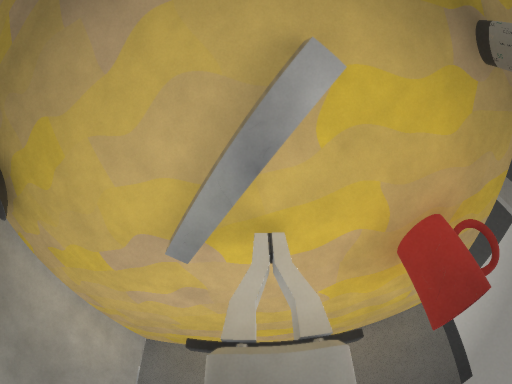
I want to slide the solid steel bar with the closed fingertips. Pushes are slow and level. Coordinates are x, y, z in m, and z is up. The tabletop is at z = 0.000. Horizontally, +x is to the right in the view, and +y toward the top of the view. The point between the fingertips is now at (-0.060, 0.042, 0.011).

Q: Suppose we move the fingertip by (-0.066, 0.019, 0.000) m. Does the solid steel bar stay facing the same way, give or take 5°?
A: No.
